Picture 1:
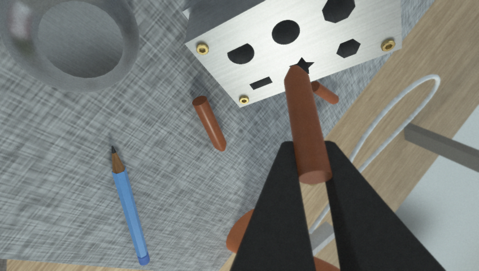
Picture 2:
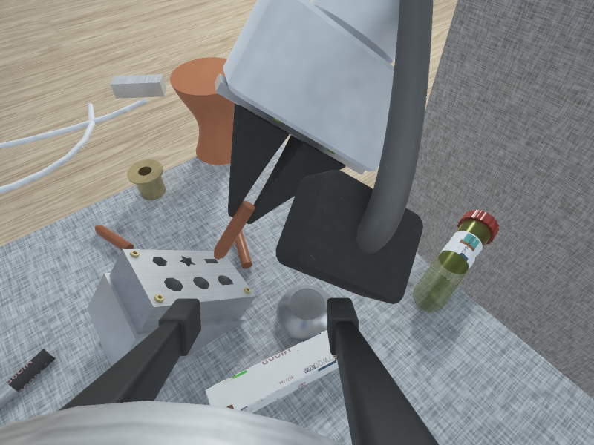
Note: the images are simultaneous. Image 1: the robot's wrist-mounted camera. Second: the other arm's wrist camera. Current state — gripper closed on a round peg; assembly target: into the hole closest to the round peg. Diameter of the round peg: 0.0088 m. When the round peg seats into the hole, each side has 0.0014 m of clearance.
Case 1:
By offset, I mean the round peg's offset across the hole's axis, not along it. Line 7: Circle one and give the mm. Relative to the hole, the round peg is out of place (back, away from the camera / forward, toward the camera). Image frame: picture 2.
Forward, toward the camera, 0.9 mm
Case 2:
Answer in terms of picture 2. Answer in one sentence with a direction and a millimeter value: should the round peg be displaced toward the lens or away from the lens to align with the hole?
It should be displaced 0.9 mm away from the lens.
